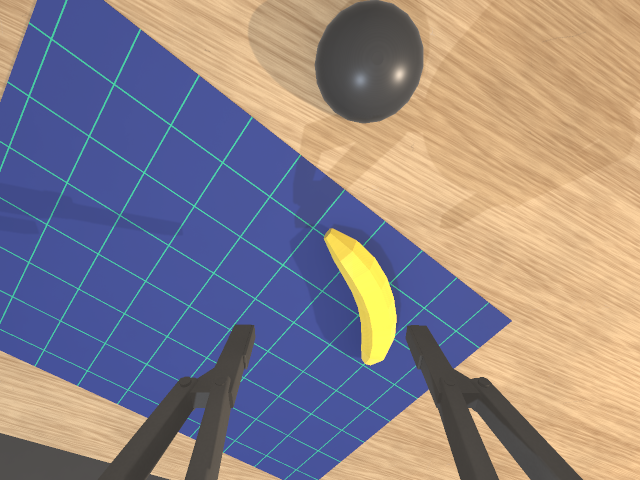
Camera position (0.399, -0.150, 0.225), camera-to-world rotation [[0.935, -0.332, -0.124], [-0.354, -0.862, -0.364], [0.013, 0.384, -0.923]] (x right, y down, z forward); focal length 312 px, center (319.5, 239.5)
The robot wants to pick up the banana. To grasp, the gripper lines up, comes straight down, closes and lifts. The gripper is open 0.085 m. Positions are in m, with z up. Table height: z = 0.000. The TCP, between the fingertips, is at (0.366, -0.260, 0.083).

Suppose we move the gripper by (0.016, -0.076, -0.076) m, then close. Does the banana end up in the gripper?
Yes.

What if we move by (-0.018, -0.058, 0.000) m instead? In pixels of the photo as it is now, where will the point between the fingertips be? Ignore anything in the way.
(335, 408)

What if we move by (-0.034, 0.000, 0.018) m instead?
(270, 373)
